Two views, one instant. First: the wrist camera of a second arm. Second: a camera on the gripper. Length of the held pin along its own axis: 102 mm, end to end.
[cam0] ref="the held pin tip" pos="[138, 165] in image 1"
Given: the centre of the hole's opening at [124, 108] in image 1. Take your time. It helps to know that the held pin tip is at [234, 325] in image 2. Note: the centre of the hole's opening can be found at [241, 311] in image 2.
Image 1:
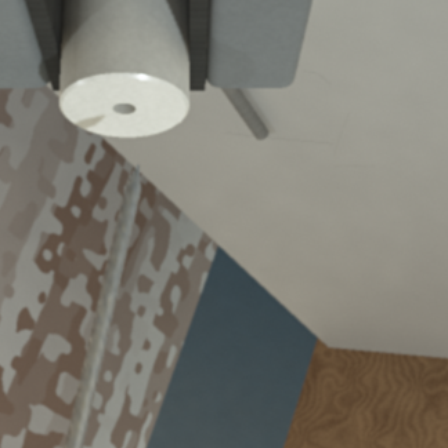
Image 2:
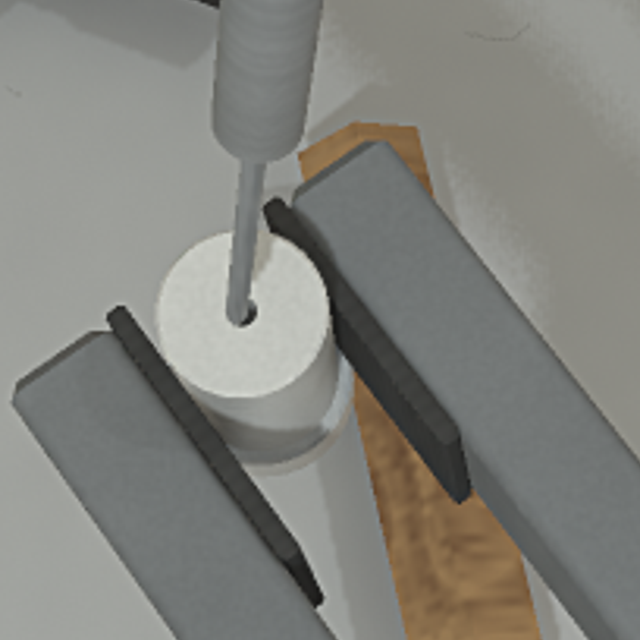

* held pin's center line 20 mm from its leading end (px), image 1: [103, 315]
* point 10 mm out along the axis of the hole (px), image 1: [122, 177]
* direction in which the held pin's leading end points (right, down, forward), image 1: [0.20, -0.94, 0.27]
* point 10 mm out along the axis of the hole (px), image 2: [234, 286]
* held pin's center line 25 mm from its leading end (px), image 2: [248, 207]
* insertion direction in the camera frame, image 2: [-0.02, 0.22, 0.98]
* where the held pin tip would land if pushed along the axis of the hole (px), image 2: [242, 348]
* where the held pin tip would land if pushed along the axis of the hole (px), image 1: [139, 97]

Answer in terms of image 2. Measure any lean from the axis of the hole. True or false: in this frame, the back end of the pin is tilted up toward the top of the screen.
True

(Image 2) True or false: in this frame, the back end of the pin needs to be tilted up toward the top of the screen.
False

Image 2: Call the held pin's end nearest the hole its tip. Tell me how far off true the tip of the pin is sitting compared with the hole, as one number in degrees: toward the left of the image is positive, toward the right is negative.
7°

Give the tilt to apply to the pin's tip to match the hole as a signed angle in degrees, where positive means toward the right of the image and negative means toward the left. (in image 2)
+7°

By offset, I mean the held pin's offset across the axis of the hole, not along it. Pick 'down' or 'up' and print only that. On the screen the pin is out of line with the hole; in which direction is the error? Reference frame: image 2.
down

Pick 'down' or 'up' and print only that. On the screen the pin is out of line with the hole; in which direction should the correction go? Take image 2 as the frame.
up

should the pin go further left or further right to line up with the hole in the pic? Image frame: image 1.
further left

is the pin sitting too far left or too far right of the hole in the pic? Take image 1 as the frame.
too far right
